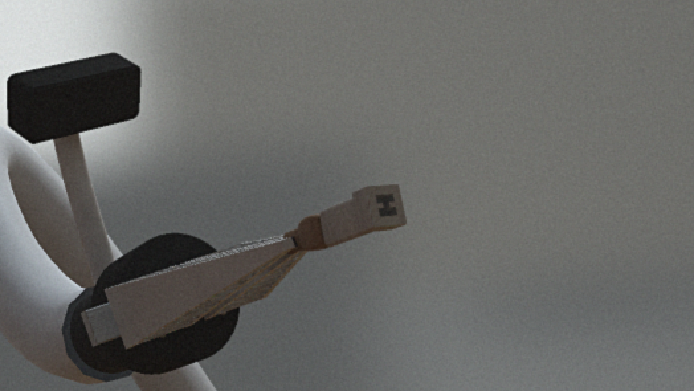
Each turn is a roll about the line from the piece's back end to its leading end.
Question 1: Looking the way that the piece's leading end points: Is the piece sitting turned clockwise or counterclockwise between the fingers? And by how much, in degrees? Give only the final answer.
11° counterclockwise

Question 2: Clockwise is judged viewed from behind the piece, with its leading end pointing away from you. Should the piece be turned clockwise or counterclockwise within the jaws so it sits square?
Clockwise

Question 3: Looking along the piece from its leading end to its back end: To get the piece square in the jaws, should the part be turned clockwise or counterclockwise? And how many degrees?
11° counterclockwise

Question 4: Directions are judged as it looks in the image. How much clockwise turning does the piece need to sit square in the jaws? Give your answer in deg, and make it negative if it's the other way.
-11
